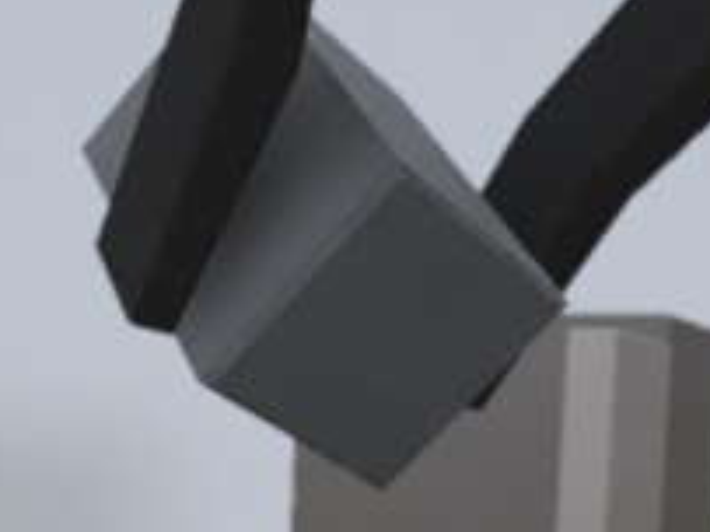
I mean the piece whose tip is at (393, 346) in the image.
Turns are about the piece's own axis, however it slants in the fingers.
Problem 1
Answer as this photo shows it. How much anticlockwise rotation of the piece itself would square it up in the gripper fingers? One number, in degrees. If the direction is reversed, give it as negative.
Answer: 17.4
